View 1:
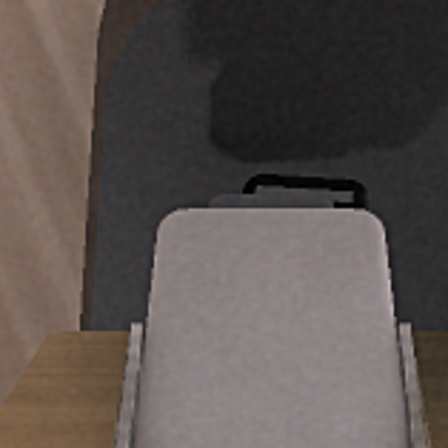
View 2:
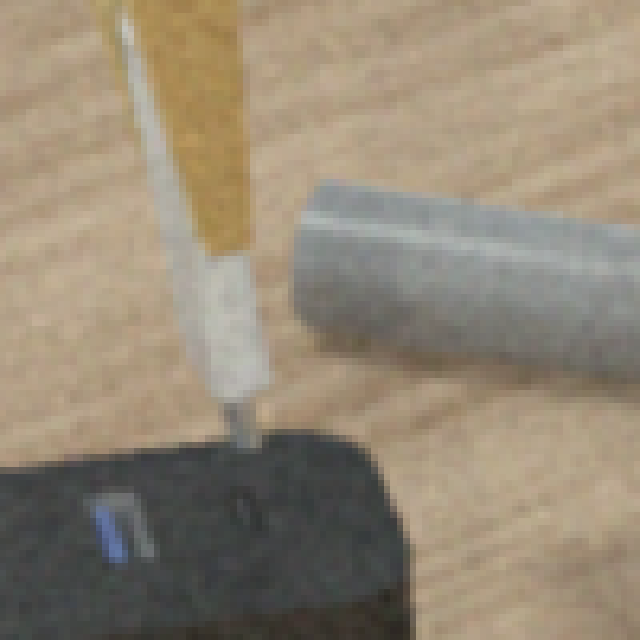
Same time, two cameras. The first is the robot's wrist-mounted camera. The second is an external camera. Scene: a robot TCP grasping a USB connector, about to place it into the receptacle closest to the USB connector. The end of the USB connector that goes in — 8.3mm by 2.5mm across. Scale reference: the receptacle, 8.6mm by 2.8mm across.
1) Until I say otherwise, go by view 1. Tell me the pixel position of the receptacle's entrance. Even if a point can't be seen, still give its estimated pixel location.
(305, 197)
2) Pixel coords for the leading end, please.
(271, 211)
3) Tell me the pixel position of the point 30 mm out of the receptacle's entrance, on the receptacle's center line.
(358, 327)
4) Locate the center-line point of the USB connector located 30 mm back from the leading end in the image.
(271, 408)
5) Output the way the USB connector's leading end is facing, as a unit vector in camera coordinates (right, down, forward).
[0.00, -0.43, 0.90]
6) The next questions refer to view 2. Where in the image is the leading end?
(241, 433)
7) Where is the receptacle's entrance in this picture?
(244, 508)
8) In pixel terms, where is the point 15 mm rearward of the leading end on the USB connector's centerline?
(214, 297)
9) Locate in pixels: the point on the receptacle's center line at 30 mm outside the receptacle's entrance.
(229, 240)
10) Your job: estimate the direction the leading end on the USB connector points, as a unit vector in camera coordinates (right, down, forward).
[0.14, 0.85, 0.51]
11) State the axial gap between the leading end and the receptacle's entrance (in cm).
0.68 cm
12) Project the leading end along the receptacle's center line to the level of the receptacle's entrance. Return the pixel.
(244, 492)
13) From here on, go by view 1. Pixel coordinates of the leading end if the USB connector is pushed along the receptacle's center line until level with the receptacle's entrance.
(262, 185)
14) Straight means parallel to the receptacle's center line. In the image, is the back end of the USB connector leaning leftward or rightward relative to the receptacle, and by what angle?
Leftward, 5°
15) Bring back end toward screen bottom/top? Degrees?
Toward screen top, 6°
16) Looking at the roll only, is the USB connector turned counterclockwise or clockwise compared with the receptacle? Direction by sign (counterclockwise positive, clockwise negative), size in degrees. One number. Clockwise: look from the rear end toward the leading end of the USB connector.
5
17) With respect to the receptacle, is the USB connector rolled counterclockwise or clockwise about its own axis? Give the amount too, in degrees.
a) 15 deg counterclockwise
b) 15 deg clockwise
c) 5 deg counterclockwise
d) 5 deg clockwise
c
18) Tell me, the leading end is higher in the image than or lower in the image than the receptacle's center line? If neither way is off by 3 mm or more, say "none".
none
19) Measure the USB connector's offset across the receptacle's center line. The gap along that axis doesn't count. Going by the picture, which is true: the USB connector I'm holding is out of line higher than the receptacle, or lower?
higher
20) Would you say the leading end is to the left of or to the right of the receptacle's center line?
Left
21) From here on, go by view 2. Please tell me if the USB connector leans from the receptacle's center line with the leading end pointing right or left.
Right
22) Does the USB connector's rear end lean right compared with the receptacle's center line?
No
